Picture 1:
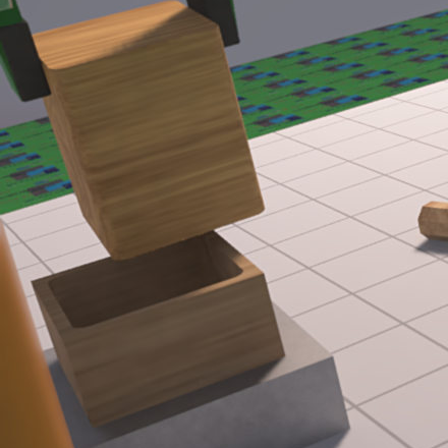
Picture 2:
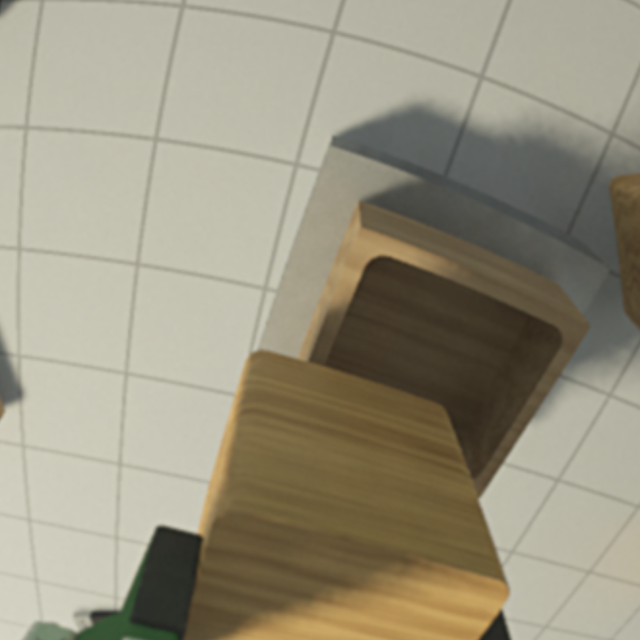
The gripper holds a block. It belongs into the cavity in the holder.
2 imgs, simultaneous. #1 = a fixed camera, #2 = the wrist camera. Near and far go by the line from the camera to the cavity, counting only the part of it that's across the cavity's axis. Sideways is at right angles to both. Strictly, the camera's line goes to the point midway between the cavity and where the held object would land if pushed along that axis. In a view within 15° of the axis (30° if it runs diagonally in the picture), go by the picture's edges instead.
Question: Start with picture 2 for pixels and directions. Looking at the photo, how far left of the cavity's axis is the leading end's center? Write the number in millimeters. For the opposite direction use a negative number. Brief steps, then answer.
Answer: Leading end at [319, 462], cavity at [431, 378]
Gap along the axis ≈ 10.1 mm
Pushed straight in, it lands at [321, 442]
Its miss has a component of 113.9 px left
Scale that way ≈ 3.45 px/mm
Offset = 113.9 / 3.45 = 33.0 mm
=> 33.0

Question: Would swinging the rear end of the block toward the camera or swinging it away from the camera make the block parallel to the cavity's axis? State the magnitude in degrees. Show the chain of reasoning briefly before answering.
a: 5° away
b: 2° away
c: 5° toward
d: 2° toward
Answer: If it were straight, the block would be seen about 37° from end-on
It's seen about 32° from end-on
Its rear end leans 37 - 32 = 5° toward the camera, so its leading end points away from the camera
=> a

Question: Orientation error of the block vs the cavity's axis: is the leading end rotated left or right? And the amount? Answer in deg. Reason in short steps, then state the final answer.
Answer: Leading end at [319, 462]
50 mm back along its center line: [323, 580]
If it were straight, that would be at [311, 591]
The difference has a component of 13.5 px right
At about 4.35 px/mm, that's 13.5 / 4.35 = 3.1 mm
Its rear end leans asin(3.1 / 50) = 4° that way, so its leading end points left
=> Left, 4°

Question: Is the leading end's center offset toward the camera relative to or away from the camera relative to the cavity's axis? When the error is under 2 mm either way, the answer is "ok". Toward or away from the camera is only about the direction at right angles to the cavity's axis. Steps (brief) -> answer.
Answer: Picture 2: leading end at [319, 462], cavity at [431, 378]
Picture 1: leading end at [172, 212], cavity at [143, 277]
Let g be the gap along the axis, d the offset away from picture 2's camera, and s the offset to the right in picture 2
s ≈ -33.0 mm
In picture 2 it looks 16.7 mm out along the axis: 0.49 g + 0.85 d + 0.16 s = 16.7
In picture 1 it looks 21.0 mm out along the axis: 0.94 g + 0.28 d - 0.18 s = 21.0
Solving: g = 10.0 mm, d = 20.1 mm
=> Away
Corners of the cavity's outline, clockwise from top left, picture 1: [45, 280], [200, 231], [247, 273], [74, 331]
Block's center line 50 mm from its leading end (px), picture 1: [135, 88]
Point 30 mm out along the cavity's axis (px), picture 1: [119, 198]
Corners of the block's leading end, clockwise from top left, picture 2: [250, 344], [452, 408], [374, 557], [200, 513]
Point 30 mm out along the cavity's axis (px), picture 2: [443, 438]
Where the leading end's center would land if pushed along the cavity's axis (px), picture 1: [179, 236]

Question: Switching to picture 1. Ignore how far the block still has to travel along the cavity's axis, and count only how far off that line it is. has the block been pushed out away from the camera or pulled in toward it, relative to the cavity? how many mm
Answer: pushed out away from the camera, 35.0 mm

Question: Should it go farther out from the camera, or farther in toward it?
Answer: Farther in toward the camera, 35.0 mm.
